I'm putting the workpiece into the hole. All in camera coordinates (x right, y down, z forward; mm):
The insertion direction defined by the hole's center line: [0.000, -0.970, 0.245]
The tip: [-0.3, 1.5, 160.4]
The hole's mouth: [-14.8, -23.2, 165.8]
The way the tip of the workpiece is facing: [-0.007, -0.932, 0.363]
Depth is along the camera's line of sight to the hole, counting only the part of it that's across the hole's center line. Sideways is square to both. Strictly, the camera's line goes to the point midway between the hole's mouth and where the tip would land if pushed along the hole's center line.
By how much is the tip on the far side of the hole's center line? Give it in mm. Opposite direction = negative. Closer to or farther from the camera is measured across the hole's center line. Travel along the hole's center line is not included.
0.1

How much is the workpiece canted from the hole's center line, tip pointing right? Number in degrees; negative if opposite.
0.0

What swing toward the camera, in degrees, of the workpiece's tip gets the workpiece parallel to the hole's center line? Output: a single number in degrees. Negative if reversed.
7.1

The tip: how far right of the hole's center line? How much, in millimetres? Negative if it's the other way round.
14.5
